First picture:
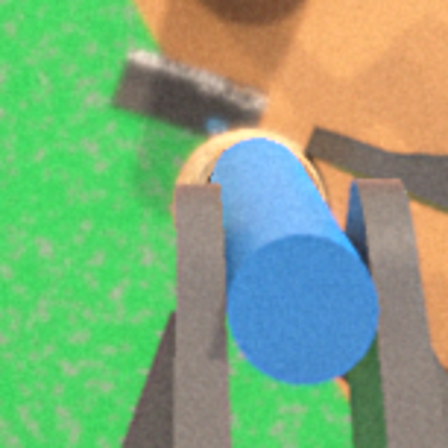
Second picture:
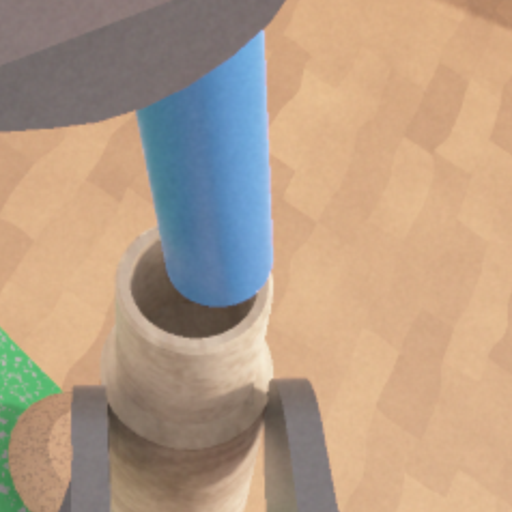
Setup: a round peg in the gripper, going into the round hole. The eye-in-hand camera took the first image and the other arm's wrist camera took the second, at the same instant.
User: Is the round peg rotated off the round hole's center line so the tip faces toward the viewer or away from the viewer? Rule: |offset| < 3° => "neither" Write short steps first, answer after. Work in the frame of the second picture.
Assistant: Tip at (218, 258)
20 mm back along its center line: (202, 121)
If it were straight, that would be at (237, 105)
The difference has a component of 17.5 px toward the viewer
At about 11.81 px/mm, that's 17.5 / 11.81 = 1.5 mm
Its rear end leans asin(1.5 / 20) = 4° that way, so its tip points away from the viewer
Answer: Away
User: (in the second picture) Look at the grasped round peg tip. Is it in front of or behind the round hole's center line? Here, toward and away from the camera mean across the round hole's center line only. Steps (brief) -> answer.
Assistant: Tip at (218, 258), round hole at (193, 281)
Gap along the axis ≈ 2.3 mm
Pushed straight in, it lands at (217, 272)
Its miss has a component of 11.0 px away from the viewer
Scale that way ≈ 10.52 px/mm
Offset = 11.0 / 10.52 = 1.0 mm
Answer: Behind
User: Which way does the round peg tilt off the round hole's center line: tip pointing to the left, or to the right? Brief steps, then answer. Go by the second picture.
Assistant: Tip at (218, 258)
20 mm back along its center line: (202, 121)
If it were straight, that would be at (237, 105)
The difference has a component of 32.9 px to the left
At about 14.96 px/mm, that's 32.9 / 14.96 = 2.2 mm
Its rear end leans asin(2.2 / 20) = 6° that way, so its tip points to the right
Answer: Right
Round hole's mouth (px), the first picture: (256, 208)
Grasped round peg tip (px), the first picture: (258, 185)
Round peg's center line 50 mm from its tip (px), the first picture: (293, 284)
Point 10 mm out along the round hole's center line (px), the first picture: (261, 209)
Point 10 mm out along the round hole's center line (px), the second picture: (199, 215)
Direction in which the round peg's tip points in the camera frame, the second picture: [0.17, 0.48, 0.86]
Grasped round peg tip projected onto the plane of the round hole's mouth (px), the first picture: (257, 185)
